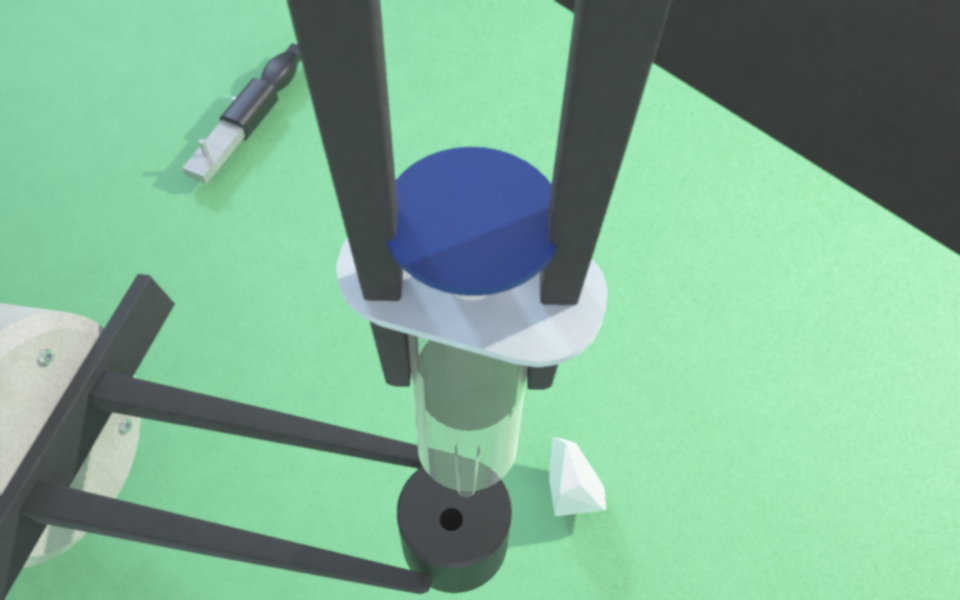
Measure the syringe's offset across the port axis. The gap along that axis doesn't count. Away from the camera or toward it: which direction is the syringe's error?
Away from the camera.
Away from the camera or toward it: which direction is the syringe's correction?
Toward the camera.
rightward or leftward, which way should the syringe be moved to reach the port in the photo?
leftward
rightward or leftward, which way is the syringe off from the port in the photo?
rightward
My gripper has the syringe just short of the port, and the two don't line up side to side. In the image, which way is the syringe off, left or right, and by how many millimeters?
Right, 3.5 mm
